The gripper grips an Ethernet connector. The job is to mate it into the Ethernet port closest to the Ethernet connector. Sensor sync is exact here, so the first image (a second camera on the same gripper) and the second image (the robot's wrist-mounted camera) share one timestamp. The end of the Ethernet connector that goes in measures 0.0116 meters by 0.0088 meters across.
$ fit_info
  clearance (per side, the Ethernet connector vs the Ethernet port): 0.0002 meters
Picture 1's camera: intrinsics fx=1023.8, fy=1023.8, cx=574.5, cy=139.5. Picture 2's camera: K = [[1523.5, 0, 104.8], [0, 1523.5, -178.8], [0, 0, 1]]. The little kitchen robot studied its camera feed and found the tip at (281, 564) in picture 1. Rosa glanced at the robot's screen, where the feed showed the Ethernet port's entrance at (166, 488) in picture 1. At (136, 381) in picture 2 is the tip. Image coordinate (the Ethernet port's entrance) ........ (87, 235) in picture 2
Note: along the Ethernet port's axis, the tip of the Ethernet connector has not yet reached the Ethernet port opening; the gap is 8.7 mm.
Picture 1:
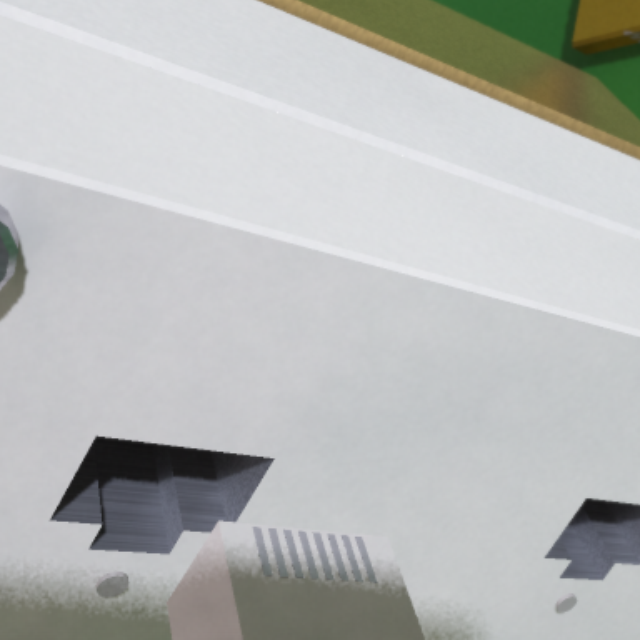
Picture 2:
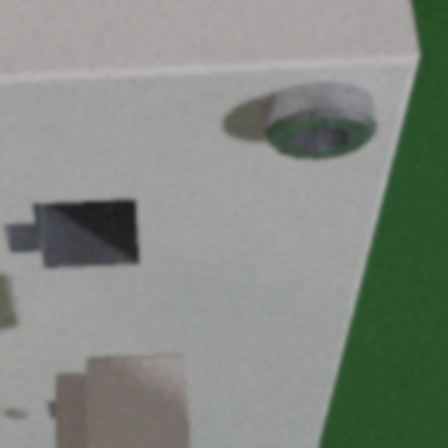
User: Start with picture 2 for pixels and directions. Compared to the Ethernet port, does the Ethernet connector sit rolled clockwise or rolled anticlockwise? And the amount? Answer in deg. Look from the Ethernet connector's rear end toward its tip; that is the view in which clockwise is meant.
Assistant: 1 degree clockwise
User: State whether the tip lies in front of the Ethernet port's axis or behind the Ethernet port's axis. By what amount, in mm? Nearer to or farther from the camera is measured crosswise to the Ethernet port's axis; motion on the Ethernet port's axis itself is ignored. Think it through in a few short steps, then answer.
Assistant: Picture 2: tip at (136, 381), Ethernet port at (87, 235)
Picture 1: tip at (281, 564), Ethernet port at (166, 488)
Let g be the gap along the axis, d the offset away from picture 2's camera, and s the offset to the right in picture 2
s ≈ 3.0 mm
In picture 2 it looks 9.8 mm out along the axis: 0.93 g + 0.37 d - 0.01 s = 9.8
In picture 1 it looks 5.6 mm across the axis (right is positive): 0.85 d + 0.53 s = 5.6
Solving: g = 8.7 mm, d = 4.7 mm
Answer: 4.7 mm behind
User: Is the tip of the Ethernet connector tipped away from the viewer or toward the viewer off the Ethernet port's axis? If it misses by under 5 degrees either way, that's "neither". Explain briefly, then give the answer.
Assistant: If it were straight, the Ethernet connector would be seen about 73° from end-on
It's seen about 73° from end-on
Its rear end leans 73 - 73 = 0°
Answer: neither
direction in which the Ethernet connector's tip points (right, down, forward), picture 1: [-0.42, -0.49, 0.76]
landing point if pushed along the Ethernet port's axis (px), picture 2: (131, 258)
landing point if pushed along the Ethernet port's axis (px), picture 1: (254, 463)
